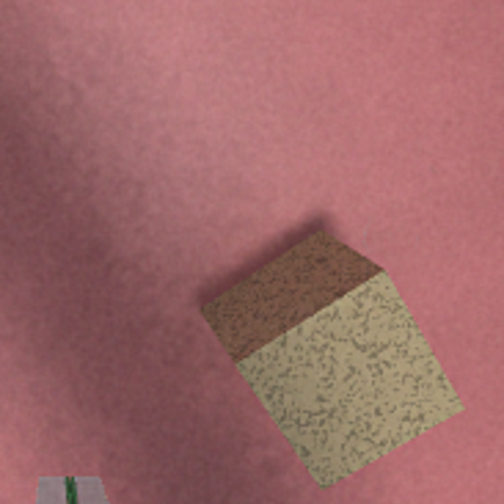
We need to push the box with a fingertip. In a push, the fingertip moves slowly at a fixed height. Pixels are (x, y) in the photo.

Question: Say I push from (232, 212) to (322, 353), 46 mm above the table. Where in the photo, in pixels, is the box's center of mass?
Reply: (321, 355)

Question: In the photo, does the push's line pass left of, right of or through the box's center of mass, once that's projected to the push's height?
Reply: Through it

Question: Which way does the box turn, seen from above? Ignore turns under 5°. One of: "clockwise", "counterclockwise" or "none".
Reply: none
